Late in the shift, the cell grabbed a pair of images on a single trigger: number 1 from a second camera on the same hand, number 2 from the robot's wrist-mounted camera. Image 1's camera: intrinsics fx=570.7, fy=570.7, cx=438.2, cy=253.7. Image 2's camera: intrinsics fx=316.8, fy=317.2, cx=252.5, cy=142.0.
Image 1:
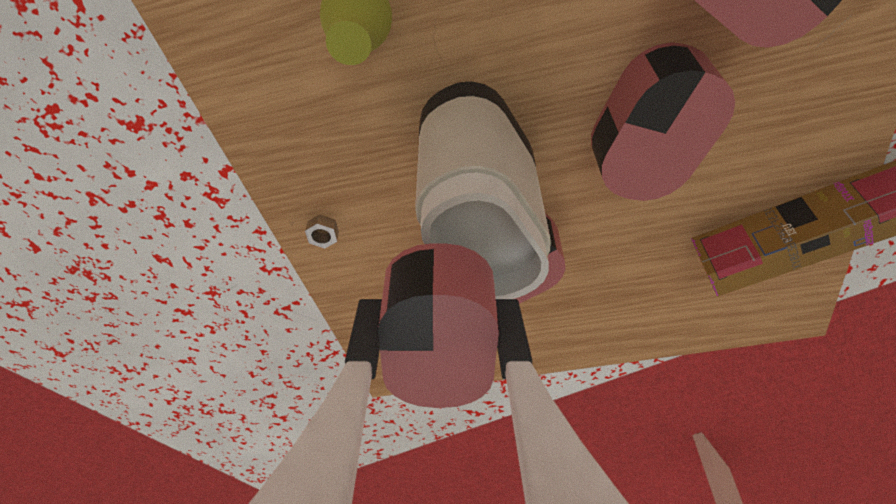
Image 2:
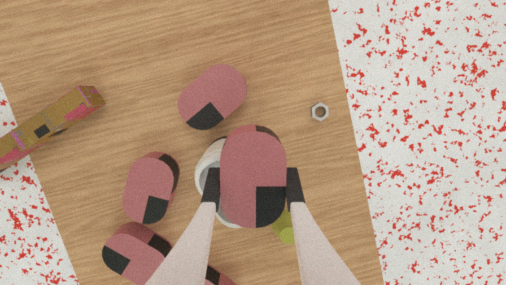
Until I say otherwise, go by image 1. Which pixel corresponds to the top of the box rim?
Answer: (486, 252)
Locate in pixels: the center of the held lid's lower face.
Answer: (439, 304)
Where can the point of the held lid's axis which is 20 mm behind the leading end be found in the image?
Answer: (438, 352)
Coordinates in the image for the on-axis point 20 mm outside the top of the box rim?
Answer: (490, 299)
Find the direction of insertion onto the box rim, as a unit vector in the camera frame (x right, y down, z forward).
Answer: [0.01, -0.69, 0.72]
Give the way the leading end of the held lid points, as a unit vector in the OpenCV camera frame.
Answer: [0.01, -0.66, 0.75]
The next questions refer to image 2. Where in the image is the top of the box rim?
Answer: (228, 192)
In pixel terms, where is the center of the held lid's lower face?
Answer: (252, 169)
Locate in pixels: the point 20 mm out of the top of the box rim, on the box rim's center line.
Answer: (226, 204)
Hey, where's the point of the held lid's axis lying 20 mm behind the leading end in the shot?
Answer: (253, 180)
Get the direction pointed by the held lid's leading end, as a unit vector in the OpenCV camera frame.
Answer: [-0.01, -0.22, 0.98]
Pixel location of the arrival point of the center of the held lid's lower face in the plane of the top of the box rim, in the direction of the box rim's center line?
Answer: (252, 166)
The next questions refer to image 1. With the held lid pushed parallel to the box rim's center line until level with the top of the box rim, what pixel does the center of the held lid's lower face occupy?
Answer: (439, 288)
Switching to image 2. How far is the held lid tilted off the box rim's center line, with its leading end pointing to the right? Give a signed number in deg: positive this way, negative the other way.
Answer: -1
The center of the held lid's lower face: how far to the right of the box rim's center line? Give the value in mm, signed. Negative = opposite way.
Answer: 12.9
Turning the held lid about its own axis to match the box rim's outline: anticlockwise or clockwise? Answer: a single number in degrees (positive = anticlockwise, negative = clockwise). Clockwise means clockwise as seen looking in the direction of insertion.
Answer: 32
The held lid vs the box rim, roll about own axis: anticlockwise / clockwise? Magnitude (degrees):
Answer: Clockwise, 32°
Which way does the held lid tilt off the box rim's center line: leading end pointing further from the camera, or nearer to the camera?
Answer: Nearer
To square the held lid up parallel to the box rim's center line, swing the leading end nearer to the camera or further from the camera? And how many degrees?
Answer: Further, 2°
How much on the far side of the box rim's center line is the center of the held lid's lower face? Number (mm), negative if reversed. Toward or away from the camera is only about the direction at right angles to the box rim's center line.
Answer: -18.7
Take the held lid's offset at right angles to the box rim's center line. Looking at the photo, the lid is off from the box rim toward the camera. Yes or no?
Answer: Yes
